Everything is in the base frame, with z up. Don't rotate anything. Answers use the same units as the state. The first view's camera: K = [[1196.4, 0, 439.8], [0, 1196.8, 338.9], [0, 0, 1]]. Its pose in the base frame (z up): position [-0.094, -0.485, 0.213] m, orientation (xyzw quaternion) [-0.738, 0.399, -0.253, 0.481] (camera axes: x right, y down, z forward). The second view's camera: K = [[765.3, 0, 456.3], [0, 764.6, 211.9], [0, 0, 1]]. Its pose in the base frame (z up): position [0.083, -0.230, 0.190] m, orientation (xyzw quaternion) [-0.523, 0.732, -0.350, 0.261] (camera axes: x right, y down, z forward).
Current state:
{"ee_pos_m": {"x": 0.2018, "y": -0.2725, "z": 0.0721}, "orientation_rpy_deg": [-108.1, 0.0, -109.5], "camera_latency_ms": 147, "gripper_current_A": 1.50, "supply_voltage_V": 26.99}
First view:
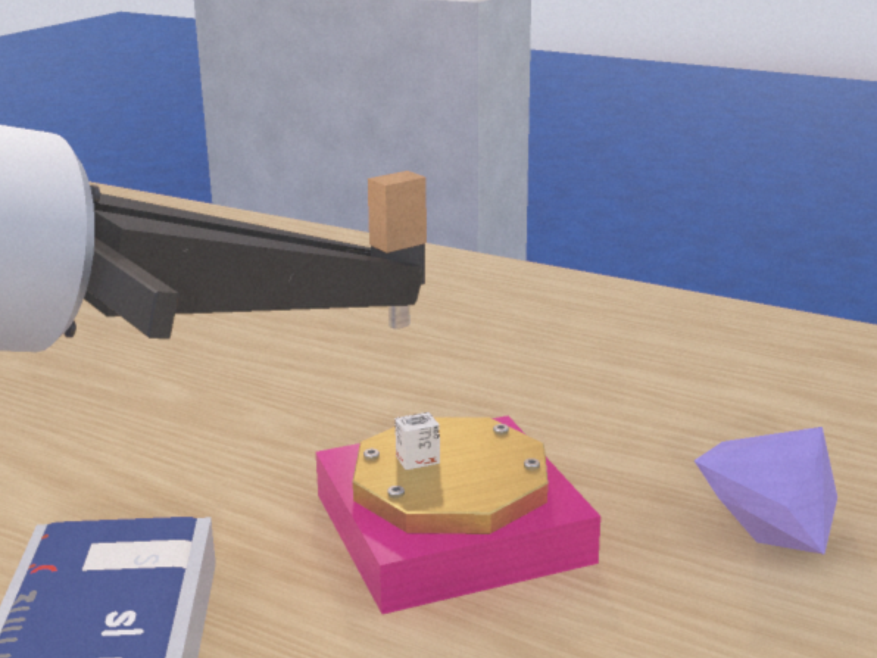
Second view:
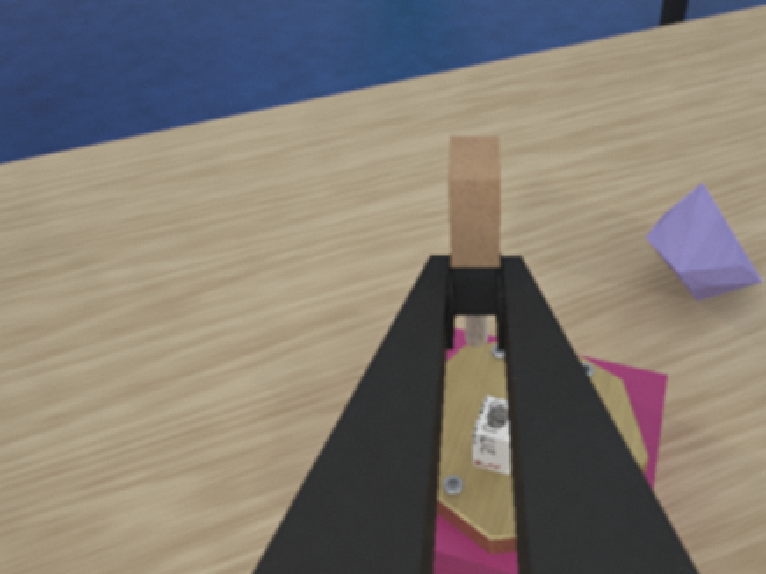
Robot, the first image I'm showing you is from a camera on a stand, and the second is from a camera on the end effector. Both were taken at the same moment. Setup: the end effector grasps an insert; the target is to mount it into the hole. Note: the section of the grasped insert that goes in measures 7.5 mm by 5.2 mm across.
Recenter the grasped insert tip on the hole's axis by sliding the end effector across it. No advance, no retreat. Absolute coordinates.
{"x": 0.2020, "y": -0.2786, "z": 0.0721}

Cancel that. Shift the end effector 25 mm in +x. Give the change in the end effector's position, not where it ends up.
{"x": 0.0250, "y": 0.0000, "z": 0.0000}
